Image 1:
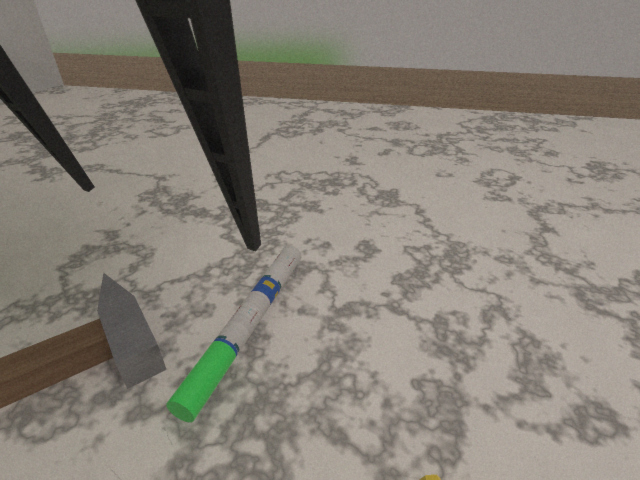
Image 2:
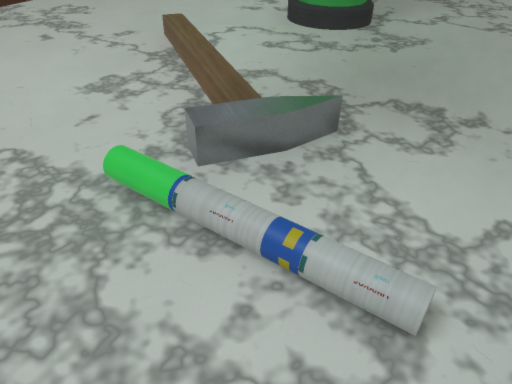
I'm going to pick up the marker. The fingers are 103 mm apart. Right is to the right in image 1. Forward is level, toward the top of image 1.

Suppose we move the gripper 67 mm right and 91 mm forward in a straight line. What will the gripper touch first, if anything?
Nothing
